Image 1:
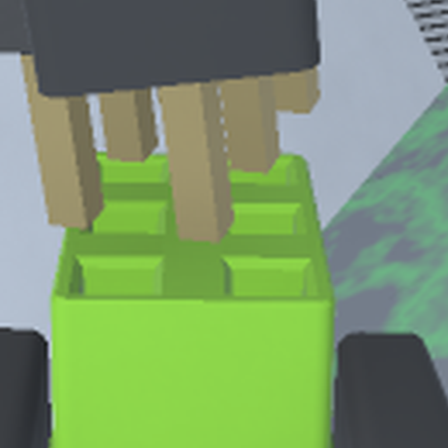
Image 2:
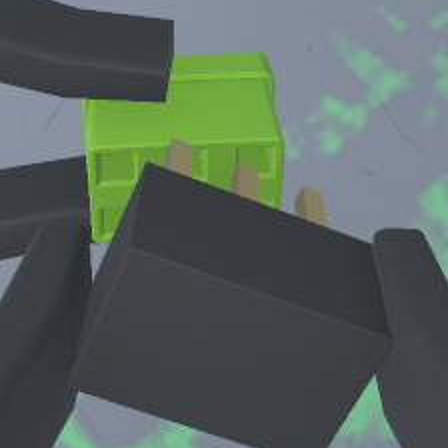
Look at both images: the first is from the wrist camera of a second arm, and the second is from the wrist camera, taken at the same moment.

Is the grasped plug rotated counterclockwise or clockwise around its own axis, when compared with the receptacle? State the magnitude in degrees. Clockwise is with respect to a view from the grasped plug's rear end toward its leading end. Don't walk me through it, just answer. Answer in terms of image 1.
22.0 degrees clockwise
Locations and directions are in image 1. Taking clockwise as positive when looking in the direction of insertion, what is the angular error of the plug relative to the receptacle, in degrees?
22.0°
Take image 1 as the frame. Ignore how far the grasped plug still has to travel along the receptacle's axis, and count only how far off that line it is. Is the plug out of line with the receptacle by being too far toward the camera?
No
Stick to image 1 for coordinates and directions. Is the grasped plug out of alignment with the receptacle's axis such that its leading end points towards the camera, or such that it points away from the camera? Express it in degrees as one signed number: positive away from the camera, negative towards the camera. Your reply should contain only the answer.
7.2
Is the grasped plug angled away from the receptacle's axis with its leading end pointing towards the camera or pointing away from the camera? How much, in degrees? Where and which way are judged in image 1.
7.2 degrees away
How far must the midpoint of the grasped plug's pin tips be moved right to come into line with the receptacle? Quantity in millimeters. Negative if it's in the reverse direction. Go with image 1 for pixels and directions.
0.1
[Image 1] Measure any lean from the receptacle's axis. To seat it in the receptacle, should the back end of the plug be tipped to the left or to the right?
right
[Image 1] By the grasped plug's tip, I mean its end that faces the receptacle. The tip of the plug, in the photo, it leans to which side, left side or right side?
right
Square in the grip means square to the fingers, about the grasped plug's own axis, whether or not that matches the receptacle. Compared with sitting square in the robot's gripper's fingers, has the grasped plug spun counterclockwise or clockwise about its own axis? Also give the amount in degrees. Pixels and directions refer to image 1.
22.3 degrees clockwise
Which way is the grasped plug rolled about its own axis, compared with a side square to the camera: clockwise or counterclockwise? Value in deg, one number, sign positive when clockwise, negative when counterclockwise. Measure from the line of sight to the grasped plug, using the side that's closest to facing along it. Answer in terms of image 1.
25.1
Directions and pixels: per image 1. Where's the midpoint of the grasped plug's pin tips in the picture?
(193, 157)
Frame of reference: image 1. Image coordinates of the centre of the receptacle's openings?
(193, 217)
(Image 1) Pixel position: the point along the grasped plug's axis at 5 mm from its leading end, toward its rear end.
(186, 107)
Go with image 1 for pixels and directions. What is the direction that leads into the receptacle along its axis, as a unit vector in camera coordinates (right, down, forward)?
[0.00, 0.97, 0.26]
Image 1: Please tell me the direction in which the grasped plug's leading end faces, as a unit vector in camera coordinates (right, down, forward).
[0.12, 0.92, 0.37]
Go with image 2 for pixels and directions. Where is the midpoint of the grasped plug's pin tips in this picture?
(230, 201)
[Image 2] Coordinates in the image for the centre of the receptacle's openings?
(186, 193)
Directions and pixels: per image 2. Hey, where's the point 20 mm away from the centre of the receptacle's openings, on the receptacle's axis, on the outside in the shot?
(195, 275)
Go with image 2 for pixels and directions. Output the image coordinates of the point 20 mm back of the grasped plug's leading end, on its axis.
(229, 273)
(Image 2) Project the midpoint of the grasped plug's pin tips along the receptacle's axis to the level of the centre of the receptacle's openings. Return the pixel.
(228, 190)
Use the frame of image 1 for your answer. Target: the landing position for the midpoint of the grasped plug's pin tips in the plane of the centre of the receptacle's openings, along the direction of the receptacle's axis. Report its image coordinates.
(193, 186)
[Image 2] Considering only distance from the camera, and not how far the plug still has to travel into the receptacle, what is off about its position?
It is too far from the camera
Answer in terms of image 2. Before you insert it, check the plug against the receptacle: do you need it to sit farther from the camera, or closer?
Closer
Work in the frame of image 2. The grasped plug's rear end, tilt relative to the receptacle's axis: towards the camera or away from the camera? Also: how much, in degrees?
7.8 degrees towards
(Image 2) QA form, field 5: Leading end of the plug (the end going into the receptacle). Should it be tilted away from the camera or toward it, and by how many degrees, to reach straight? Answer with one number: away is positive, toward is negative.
-7.8°
